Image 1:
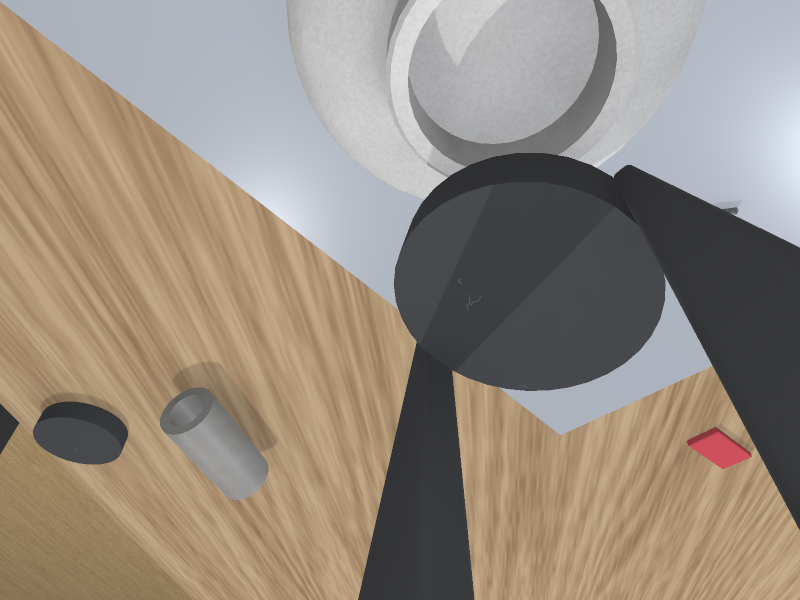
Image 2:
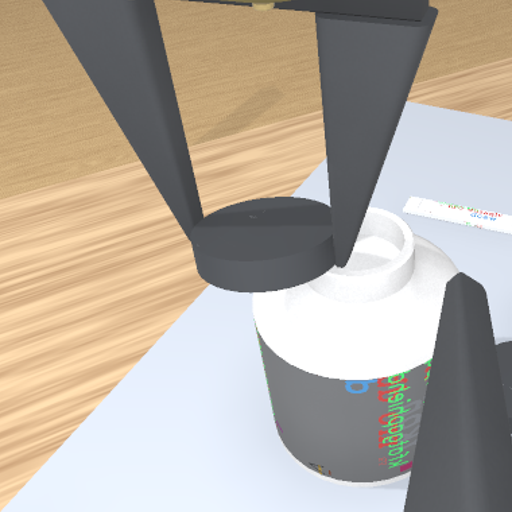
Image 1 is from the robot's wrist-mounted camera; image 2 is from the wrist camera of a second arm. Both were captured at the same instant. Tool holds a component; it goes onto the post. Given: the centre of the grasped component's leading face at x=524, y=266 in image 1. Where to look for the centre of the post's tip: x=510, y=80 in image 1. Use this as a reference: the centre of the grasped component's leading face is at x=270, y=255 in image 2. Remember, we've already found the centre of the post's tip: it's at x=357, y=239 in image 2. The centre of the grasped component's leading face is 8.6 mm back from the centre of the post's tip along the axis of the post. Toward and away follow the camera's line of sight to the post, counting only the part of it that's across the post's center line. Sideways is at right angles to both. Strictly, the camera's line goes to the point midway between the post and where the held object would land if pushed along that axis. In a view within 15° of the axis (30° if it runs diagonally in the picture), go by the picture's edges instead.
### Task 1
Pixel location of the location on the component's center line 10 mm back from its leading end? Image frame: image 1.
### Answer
x=522, y=296
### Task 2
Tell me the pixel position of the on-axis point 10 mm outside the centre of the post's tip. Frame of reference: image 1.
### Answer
x=519, y=104
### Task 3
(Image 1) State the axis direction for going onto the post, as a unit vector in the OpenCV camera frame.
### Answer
[0.01, -0.67, 0.74]
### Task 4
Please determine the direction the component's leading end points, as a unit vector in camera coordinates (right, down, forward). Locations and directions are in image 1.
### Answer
[0.21, -0.62, 0.75]
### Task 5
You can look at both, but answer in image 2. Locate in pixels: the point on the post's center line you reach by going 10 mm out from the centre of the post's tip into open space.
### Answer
x=356, y=217
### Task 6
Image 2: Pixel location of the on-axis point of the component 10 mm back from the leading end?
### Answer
x=266, y=229
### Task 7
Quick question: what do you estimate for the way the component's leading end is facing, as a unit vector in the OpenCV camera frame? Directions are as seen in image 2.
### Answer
[0.05, 0.87, 0.49]
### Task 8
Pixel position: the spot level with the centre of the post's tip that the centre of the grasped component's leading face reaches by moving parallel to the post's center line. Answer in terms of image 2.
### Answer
x=273, y=274
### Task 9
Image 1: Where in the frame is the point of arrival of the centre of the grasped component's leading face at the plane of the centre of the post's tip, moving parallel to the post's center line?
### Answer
x=518, y=241
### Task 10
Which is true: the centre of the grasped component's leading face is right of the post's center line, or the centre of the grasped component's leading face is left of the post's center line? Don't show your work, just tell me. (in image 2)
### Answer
left
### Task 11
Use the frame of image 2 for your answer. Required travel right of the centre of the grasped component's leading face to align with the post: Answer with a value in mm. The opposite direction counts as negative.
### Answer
31.7
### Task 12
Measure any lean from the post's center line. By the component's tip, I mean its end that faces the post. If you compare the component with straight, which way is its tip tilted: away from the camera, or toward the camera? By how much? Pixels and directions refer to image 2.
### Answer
Toward the camera, 12.2 degrees
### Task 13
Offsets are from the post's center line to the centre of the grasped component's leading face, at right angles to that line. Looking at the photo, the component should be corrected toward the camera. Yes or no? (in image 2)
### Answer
No
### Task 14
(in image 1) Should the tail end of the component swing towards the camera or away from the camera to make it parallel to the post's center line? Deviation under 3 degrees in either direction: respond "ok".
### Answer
away
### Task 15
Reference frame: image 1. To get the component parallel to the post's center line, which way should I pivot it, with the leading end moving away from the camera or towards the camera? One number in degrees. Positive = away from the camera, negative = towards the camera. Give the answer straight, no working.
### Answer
-6.9
